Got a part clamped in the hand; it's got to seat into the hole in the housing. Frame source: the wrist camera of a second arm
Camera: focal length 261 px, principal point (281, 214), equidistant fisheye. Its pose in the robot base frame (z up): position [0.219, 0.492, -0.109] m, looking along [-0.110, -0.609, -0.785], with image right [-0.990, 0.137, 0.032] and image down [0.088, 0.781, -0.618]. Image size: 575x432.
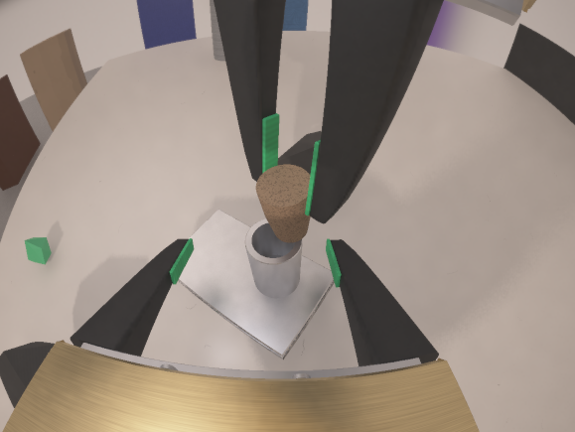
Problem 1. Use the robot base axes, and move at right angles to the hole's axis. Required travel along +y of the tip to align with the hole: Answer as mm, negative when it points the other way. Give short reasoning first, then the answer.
Move right ≈ -8.4 mm, along [-0.99, 0.11, 0.06]
Move farther from the camera ≈ -4.2 mm, along [-0.11, -0.99, -0.04]
y: -8.4 × 0.11 + -4.2 × -0.99 = 3.2 mm
Answer: 3.2
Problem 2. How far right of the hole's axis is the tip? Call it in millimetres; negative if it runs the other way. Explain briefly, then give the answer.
Tip at (290, 228), hole at (273, 239)
Gap along the axis ≈ 2.6 mm
Pushed straight in, it lands at (290, 231)
Its miss has a component of 17.7 px right
Scale that way ≈ 2.11 px/mm
Offset = 17.7 / 2.11 = 8.4 mm
Answer: 8.4
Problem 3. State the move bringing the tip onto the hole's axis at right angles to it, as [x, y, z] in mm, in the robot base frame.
[8.8, 3.3, -0.3]
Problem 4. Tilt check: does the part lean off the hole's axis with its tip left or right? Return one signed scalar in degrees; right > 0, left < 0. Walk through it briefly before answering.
Tip at (290, 228)
30 mm back along its center line: (284, 185)
If it were straight, that would be at (291, 180)
The difference has a component of 7.2 px left
At about 2.62 px/mm, that's 7.2 / 2.62 = 2.7 mm
Its back end leans asin(2.7 / 30) = 5° that way, so its tip points right
Answer: 5
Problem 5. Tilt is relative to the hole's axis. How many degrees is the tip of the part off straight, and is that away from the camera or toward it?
5°, away from the camera
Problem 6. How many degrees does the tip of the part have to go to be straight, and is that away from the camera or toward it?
5°, toward the camera
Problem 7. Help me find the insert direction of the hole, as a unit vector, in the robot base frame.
[-0.05, 0.05, -1.00]
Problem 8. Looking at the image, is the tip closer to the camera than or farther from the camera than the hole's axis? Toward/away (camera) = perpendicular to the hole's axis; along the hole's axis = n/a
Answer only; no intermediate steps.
Farther
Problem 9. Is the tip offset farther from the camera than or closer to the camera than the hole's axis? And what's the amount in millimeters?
Farther, 4.2 mm
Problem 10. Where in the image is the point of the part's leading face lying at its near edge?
(291, 242)
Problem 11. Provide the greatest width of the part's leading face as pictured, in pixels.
34 px
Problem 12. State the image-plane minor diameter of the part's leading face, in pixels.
28 px
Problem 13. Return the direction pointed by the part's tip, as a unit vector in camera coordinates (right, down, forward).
[0.12, 0.58, 0.81]
